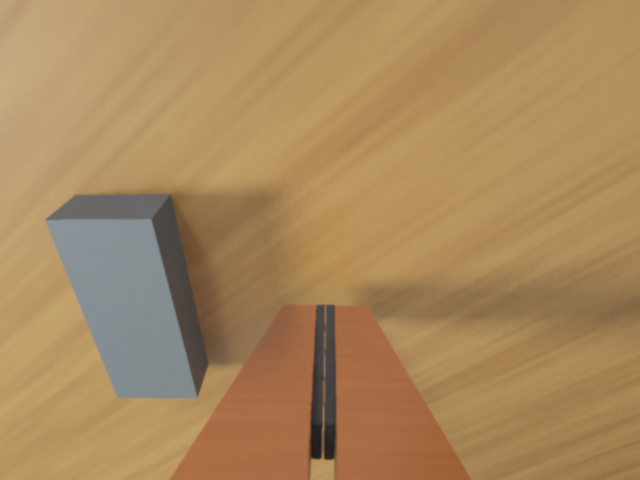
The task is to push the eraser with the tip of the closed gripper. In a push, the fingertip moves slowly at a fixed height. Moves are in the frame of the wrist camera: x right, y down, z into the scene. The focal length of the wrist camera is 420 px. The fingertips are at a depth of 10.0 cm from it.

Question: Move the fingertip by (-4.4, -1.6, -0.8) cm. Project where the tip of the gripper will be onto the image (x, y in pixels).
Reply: (123, 257)

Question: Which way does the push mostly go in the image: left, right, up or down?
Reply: left

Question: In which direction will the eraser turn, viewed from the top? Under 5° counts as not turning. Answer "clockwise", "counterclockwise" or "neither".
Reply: counterclockwise

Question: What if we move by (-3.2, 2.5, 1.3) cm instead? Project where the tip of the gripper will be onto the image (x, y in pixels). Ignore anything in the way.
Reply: (204, 406)

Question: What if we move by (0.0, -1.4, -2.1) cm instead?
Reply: (326, 266)

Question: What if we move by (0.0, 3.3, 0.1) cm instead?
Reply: (325, 456)
